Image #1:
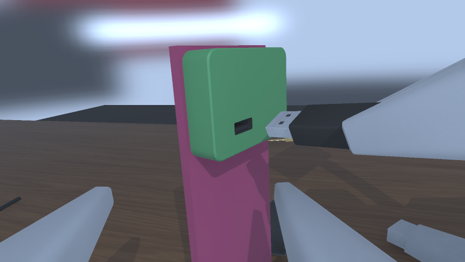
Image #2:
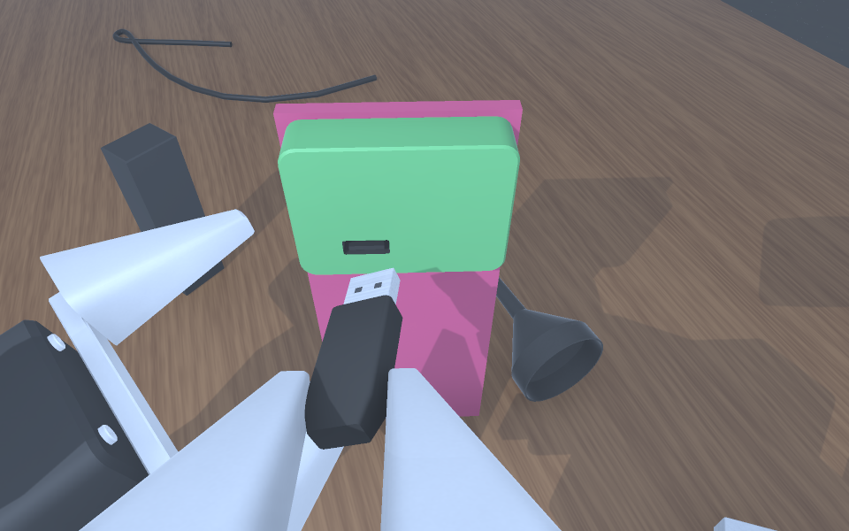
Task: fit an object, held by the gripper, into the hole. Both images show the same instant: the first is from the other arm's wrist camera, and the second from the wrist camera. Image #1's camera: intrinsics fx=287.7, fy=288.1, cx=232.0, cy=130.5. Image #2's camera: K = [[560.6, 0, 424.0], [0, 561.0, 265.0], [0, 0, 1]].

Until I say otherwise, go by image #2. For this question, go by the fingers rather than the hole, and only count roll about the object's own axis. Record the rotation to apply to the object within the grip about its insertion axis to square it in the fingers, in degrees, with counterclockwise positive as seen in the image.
-21°
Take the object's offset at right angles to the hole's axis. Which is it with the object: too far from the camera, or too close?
Too close to the camera, 1.9 mm.
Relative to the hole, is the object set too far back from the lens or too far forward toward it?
Too far forward toward the lens, 1.9 mm.
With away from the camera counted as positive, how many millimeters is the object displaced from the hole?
-1.9 mm
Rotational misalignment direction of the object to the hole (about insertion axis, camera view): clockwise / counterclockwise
counterclockwise
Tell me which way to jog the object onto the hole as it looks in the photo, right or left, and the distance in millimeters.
Left, 2.8 millimeters
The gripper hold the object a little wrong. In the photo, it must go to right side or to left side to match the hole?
Left side
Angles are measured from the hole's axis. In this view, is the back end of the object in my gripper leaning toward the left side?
Yes
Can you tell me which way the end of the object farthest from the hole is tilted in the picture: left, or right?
Left
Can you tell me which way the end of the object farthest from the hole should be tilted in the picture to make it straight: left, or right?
Right
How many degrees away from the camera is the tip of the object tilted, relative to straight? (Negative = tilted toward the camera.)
5°
